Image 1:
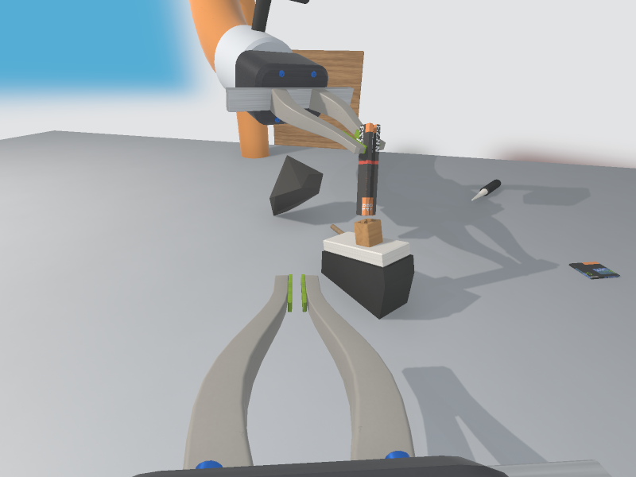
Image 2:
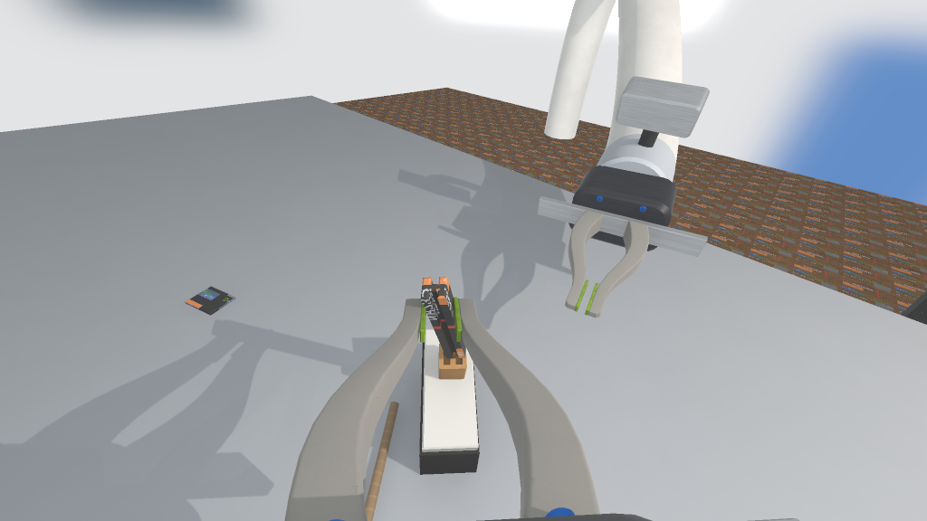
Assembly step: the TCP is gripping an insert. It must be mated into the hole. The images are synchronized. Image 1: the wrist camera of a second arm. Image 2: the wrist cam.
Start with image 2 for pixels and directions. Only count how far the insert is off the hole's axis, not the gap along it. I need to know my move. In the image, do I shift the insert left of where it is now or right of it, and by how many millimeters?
Left of it, 1.6 mm
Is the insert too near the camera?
No
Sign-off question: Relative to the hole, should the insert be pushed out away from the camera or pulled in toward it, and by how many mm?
In toward the camera, 1.5 mm
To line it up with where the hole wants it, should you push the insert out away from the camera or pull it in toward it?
Pull in
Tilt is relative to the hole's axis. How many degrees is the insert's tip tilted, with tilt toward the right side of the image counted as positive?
11°
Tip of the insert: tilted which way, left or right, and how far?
11° to the right
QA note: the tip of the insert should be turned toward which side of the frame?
Left
